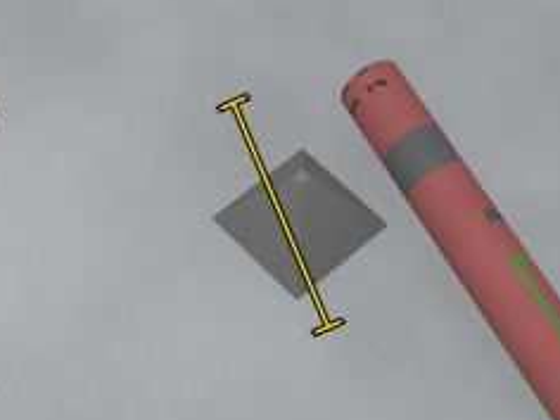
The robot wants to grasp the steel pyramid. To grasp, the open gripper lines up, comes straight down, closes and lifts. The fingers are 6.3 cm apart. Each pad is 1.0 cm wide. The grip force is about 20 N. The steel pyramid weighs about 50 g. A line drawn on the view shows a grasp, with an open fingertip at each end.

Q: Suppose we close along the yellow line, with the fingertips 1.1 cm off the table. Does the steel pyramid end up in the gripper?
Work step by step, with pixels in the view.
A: Open fingertips: (233, 102) and (328, 326)
Way in: clear.
The fingers overlap it by 0.9 cm from their tips.
They meet a corner or a slope.
That's too steep for friction to hold.
Answer: No.
